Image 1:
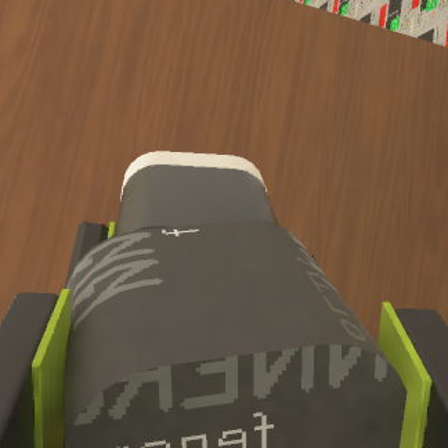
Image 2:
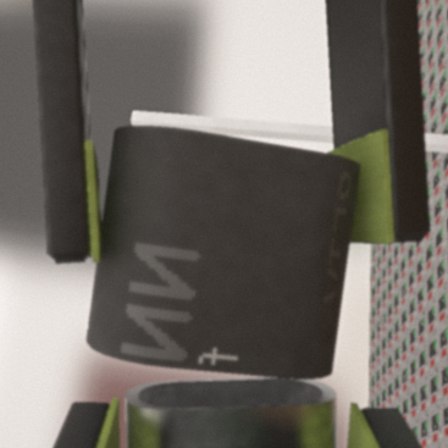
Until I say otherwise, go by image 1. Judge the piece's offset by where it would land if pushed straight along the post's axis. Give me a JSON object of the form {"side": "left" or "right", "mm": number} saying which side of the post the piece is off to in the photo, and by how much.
{"side": "left", "mm": 1.6}
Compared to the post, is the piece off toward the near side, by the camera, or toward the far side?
Toward the near side, 4.3 mm.
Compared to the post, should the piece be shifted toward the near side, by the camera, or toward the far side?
Toward the far side, 4.3 mm.
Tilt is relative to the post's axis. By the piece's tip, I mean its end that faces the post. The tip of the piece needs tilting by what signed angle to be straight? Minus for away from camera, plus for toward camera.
-2°
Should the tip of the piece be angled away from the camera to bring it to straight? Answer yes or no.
yes
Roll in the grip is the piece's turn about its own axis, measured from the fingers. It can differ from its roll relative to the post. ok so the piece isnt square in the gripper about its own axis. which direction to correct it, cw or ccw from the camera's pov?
cw
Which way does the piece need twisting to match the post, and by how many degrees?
Clockwise, 6°
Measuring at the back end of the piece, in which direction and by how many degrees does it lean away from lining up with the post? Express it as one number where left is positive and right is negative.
-8°
